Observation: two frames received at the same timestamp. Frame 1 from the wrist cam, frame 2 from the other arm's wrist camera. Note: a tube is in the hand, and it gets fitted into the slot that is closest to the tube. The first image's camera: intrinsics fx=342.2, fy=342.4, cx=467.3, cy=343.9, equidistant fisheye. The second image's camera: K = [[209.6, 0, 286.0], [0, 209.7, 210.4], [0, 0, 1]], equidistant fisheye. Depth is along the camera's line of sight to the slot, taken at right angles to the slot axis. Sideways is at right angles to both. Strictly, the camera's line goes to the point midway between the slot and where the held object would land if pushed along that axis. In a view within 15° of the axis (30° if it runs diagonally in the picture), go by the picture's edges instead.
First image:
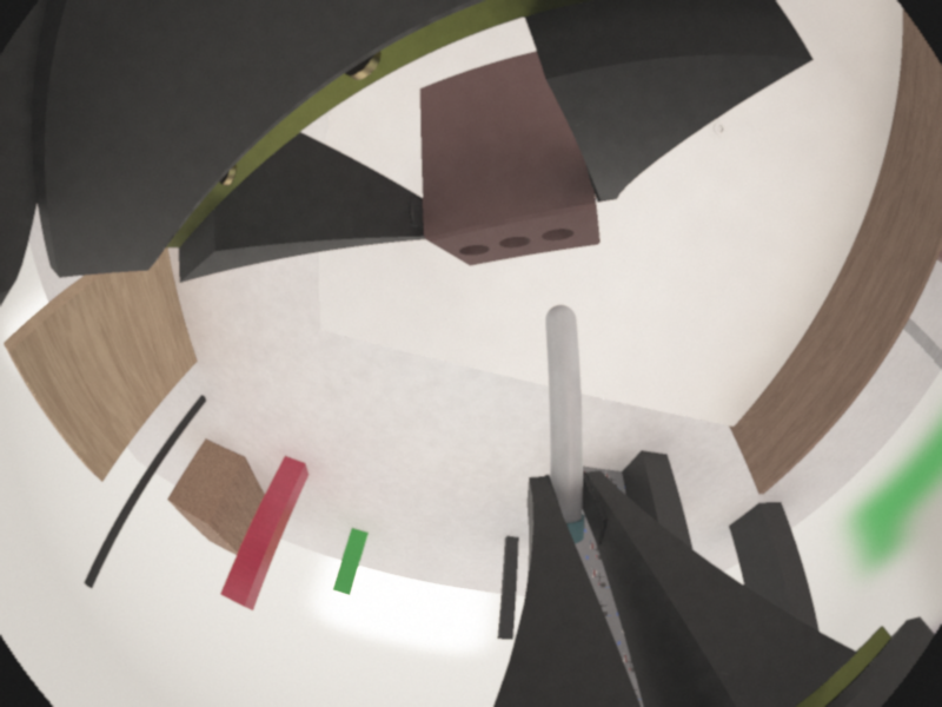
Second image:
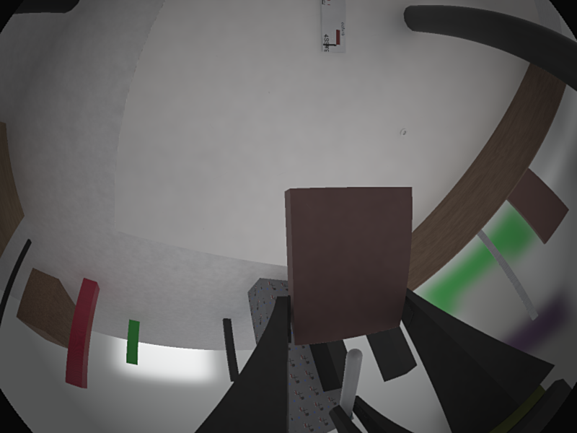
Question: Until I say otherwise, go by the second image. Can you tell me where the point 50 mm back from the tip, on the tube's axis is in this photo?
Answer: [348, 393]
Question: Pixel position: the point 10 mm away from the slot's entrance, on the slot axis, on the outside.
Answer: [360, 328]
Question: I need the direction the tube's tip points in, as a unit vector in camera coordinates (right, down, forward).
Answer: [-0.03, -1.00, 0.04]
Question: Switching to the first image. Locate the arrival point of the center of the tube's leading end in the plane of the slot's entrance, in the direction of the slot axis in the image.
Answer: [550, 234]
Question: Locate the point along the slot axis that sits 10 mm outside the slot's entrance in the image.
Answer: [561, 257]
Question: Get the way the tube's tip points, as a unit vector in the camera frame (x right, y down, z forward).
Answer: [-0.02, -0.99, 0.15]
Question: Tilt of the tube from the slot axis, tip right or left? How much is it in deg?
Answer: right, 1.4°
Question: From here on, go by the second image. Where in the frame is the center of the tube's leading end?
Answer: [355, 350]
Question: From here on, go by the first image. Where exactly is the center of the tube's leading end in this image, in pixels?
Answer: [559, 305]
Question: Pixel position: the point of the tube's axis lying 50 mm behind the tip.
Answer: [566, 436]
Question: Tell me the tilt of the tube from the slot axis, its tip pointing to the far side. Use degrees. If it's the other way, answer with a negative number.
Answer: 5.7
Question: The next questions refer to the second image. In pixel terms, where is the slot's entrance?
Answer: [362, 316]
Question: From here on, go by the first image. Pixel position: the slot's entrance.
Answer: [557, 234]
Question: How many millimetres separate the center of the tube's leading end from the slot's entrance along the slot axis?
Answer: 29.3 mm
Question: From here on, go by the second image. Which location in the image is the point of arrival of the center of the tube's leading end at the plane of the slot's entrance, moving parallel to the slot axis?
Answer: [359, 318]
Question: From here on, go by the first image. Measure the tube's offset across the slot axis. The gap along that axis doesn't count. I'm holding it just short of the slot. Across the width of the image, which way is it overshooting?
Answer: To the left.
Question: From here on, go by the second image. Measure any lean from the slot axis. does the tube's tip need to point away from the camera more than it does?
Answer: no
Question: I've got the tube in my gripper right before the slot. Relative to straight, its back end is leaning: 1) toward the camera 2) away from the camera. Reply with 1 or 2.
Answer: 1
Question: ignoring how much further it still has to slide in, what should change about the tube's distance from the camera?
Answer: make it farther
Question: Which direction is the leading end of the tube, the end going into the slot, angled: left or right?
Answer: left
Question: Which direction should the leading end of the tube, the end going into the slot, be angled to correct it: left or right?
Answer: right
